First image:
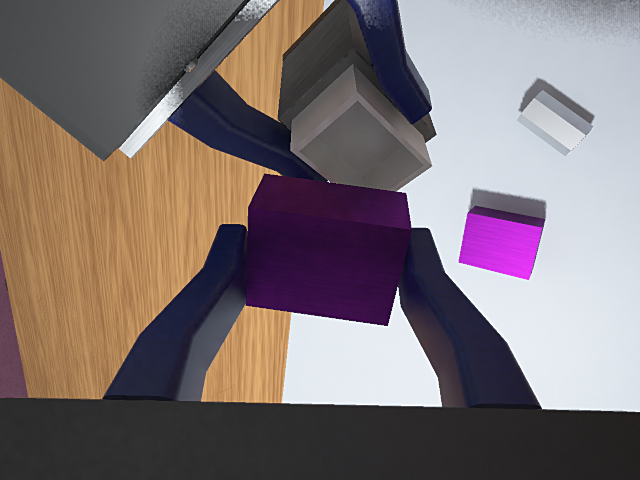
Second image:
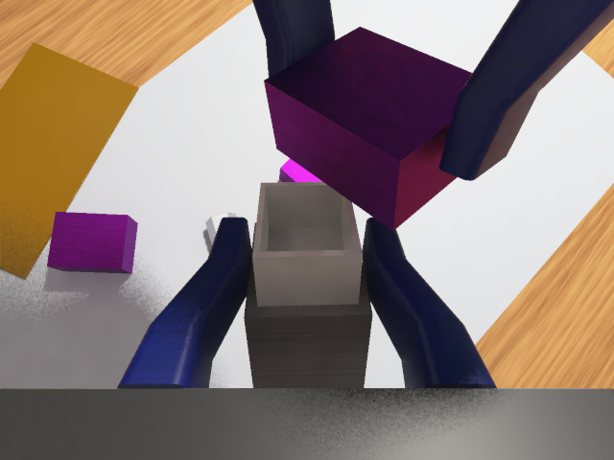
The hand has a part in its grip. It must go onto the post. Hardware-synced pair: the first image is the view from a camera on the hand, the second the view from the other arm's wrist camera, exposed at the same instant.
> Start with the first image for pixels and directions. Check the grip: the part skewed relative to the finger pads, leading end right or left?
right

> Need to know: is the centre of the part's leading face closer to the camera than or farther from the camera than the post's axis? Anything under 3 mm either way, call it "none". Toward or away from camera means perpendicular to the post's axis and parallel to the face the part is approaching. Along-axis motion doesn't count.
farther

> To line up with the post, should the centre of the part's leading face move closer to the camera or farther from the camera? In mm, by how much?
closer, 14.4 mm

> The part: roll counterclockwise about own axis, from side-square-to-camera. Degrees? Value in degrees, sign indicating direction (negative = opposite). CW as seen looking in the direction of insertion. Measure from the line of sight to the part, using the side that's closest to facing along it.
1

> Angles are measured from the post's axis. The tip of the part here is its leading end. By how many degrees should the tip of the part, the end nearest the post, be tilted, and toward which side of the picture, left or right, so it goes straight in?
5° to the left

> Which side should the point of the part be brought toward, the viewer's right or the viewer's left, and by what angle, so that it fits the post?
The viewer's left, 5°

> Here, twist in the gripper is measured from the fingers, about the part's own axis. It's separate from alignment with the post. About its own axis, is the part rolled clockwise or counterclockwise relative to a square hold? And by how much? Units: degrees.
clockwise, 5 deg

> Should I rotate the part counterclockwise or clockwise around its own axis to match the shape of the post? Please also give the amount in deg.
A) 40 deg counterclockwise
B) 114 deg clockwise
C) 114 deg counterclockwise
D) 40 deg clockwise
D

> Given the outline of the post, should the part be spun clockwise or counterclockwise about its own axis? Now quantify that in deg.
clockwise, 40 deg

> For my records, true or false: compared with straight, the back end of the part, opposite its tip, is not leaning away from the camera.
True

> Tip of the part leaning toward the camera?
No

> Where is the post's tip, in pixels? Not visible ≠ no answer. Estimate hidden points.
[362, 158]

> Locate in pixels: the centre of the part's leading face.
[328, 230]

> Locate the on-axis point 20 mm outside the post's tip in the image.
[367, 197]

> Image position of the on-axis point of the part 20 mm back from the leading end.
[323, 265]

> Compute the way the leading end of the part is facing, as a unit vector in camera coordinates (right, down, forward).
[0.09, -0.52, 0.85]

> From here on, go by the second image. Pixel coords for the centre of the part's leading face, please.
[374, 154]

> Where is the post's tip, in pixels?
[305, 214]

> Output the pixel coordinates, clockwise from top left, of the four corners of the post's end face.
[260, 182], [347, 181], [362, 255], [252, 257]

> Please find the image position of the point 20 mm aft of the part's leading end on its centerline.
[376, 92]

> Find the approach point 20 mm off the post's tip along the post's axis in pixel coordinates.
[305, 153]

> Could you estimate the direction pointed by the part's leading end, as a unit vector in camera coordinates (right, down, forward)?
[0.09, 0.63, 0.77]

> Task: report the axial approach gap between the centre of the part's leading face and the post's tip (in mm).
18.0 mm

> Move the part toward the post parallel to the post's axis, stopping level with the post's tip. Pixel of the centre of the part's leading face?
[368, 207]

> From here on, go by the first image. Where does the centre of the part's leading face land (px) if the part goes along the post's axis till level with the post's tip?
[327, 195]

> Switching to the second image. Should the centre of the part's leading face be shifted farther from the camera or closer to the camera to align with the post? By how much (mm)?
closer, 5.0 mm

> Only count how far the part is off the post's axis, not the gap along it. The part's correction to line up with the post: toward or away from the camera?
Toward
